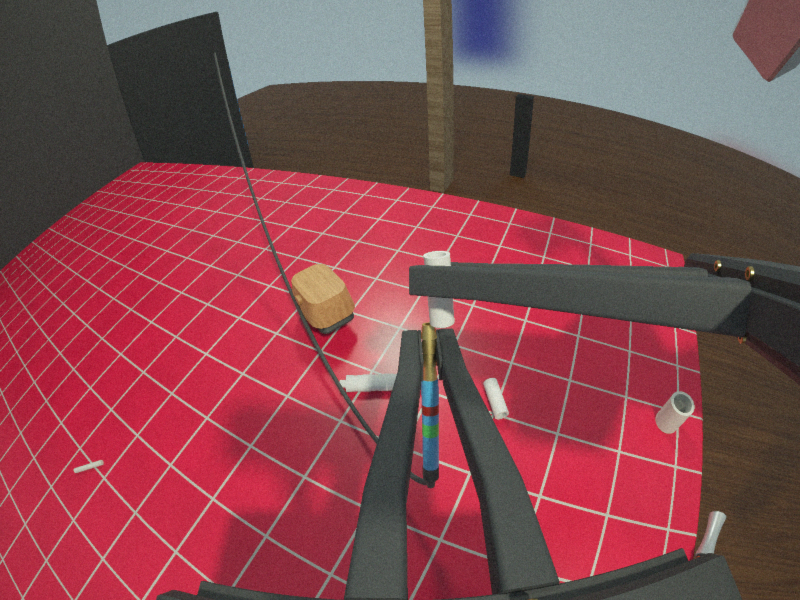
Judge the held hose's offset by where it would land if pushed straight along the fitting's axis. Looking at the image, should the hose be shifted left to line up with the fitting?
Yes
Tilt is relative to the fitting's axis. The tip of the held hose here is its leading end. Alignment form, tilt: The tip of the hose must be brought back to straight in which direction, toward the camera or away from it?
The tip must be brought back 8° toward the camera.
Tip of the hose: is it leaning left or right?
Right.
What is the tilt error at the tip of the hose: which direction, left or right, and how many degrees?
Right, 3°
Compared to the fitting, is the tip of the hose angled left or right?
Right.
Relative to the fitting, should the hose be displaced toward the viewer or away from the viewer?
Away from the viewer
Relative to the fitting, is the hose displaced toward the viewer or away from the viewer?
Toward the viewer
